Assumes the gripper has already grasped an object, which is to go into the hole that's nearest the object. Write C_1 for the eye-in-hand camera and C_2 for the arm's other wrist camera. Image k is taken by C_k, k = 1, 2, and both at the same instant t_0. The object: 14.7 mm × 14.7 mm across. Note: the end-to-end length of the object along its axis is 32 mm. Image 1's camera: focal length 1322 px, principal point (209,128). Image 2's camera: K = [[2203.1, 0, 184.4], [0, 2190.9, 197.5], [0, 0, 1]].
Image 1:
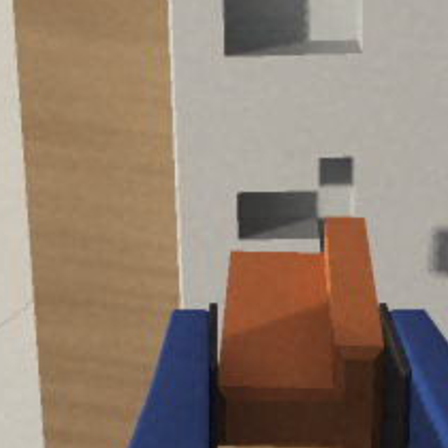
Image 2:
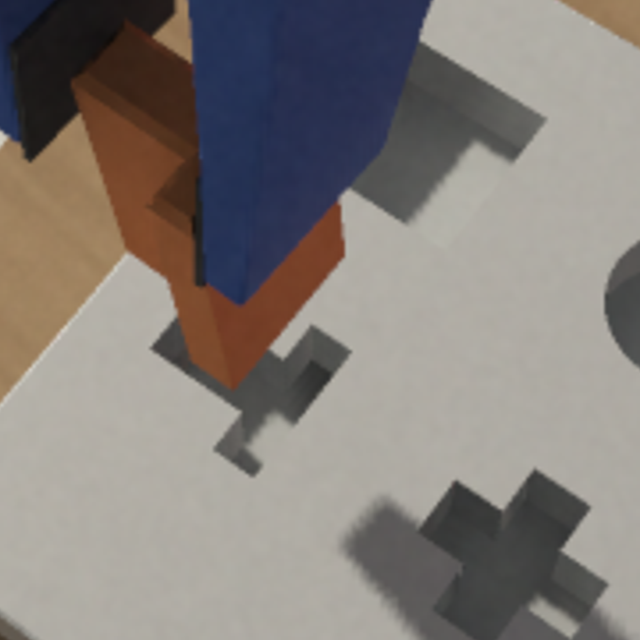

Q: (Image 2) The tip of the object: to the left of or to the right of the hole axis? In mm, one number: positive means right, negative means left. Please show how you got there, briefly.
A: Tip at (220,276), hole at (236,367)
Gap along the axis ≈ 19.8 mm
Pushed straight in, it lands at (228,365)
Its miss has a component of 8.3 px left
Scale that way ≈ 11.15 px/mm
Offset = 8.3 / 11.15 = 0.7 mm
So: -0.7
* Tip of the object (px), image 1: (296,274)
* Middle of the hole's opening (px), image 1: (296,215)
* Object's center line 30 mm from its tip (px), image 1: (298,411)
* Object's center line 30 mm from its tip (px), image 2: (180,112)
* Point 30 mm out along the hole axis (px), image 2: (225,226)
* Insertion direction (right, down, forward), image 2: [0.05, 0.44, 0.90]
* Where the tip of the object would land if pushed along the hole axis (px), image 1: (290,217)
